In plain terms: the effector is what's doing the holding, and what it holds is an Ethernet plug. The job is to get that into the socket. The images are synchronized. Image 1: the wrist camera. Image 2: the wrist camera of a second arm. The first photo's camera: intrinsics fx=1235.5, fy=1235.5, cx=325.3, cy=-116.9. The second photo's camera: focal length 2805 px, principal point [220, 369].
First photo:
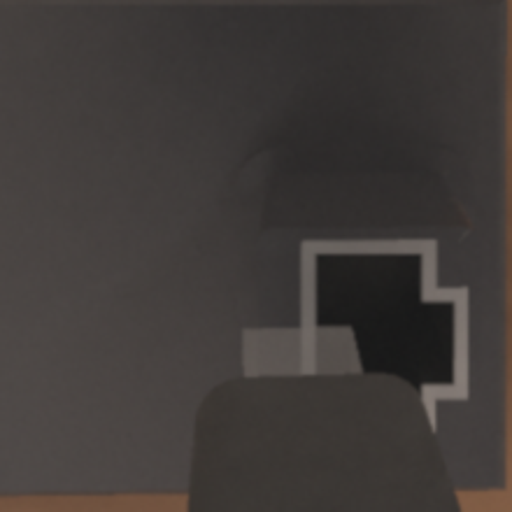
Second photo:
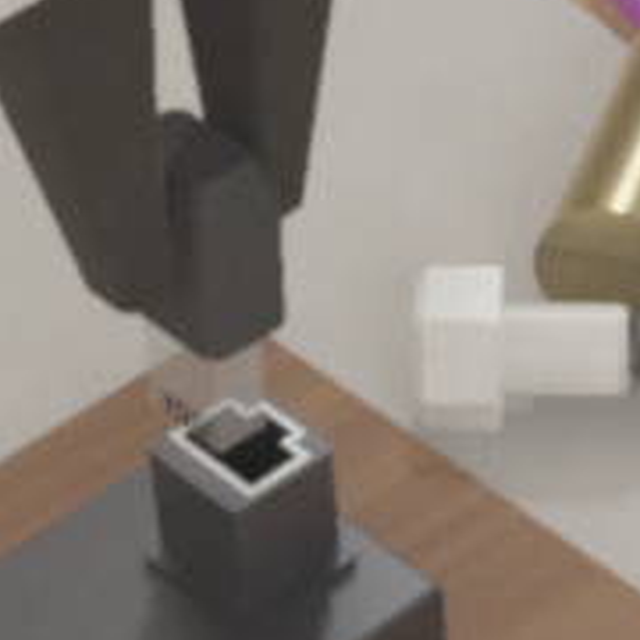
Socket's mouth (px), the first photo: [368, 343]
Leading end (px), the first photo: [297, 421]
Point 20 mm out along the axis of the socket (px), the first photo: [393, 486]
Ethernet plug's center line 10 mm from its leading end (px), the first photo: [305, 502]
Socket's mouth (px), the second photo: [239, 446]
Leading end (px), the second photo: [207, 415]
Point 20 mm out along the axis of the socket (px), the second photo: [225, 311]
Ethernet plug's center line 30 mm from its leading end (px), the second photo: [191, 195]
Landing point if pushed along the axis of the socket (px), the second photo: [214, 473]
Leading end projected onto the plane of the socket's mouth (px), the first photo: [296, 365]
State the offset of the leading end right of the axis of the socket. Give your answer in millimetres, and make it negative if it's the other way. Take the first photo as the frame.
-5.1
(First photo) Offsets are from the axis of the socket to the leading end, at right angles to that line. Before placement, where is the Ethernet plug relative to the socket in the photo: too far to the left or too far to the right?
It's too far to the left.
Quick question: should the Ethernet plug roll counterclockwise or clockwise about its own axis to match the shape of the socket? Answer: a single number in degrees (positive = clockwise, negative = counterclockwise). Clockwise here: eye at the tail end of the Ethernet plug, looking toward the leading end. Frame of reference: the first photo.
0
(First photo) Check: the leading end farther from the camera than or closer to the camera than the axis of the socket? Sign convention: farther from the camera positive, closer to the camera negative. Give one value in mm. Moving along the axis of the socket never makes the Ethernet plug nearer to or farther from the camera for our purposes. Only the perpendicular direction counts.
0.9
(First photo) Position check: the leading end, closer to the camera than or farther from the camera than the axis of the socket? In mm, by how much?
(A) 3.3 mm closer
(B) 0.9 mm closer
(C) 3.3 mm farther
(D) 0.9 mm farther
D
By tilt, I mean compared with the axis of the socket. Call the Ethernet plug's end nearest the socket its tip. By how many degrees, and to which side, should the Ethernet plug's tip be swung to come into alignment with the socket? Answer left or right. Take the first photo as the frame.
2 degrees, right
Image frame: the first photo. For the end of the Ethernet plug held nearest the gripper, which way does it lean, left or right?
right
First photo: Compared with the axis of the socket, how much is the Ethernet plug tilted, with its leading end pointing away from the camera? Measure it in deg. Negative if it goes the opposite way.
0
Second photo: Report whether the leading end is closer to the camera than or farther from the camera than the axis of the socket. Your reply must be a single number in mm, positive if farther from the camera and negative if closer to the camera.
-4.1
